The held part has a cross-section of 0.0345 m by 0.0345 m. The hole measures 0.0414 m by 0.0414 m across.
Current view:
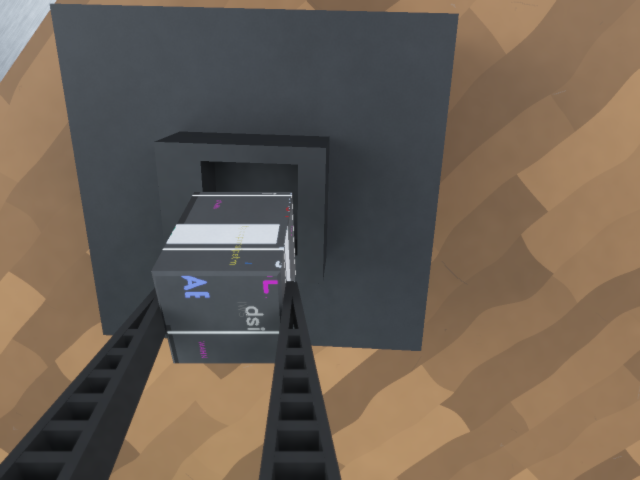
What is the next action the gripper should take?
Swing the held part's rear end 2.8 degrees left and 11.2 degrees up in the image, pivoting on its leading end. Move the held part 5.6 mm left. Then slide it straight in.
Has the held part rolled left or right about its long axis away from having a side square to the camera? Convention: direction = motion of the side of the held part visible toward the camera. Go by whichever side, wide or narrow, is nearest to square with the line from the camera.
left
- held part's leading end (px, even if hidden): [248, 232]
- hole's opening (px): [250, 209]
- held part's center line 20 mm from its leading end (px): [239, 262]
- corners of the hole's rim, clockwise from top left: [200, 160], [297, 164], [297, 255], [206, 251]
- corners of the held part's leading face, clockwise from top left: [198, 193], [289, 193], [293, 268], [210, 268]
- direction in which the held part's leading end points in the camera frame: [0.00, -0.53, 0.85]
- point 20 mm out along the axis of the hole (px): [240, 224]
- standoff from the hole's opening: 31.5 mm
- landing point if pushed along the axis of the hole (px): [263, 208]
